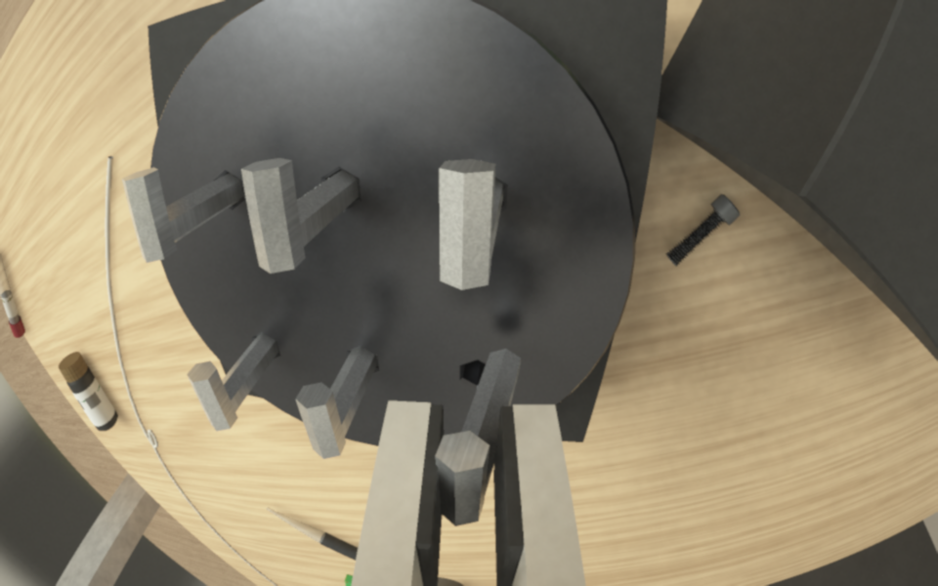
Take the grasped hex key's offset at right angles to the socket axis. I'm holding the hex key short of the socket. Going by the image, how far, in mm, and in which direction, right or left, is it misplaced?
6.0 mm, right
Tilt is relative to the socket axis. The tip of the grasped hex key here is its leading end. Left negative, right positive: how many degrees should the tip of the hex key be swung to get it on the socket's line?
-7°
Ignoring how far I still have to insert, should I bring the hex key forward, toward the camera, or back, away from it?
I should bring it back.
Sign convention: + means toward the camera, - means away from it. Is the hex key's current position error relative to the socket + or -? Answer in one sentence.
The error is +.
